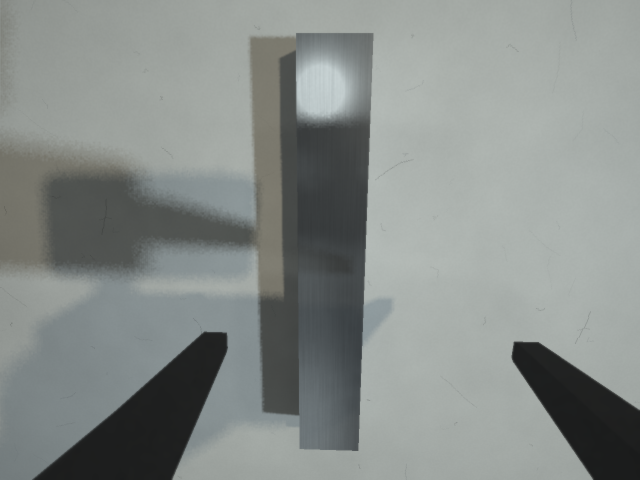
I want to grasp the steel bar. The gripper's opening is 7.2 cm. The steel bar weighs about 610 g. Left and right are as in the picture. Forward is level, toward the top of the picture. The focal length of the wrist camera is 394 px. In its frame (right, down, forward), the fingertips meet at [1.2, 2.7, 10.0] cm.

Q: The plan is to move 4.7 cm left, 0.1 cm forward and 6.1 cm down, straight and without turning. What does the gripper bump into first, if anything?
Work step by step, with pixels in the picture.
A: Path of the gripper's tip: [368, 344] to [240, 263]
Height above the table: 6.7 cm to 0.5 cm
After 5.9 cm, a finger hits the steel bar at [364, 274].
Answer: The steel bar

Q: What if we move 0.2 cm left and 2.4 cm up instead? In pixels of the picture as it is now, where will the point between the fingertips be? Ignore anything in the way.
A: [368, 407]

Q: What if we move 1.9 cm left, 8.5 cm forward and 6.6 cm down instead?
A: [307, 41]

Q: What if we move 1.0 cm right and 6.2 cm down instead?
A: [380, 267]

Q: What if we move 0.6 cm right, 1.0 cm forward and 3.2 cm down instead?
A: [378, 266]

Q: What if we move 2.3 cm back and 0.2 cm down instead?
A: [365, 418]

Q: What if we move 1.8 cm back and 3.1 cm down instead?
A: [359, 345]
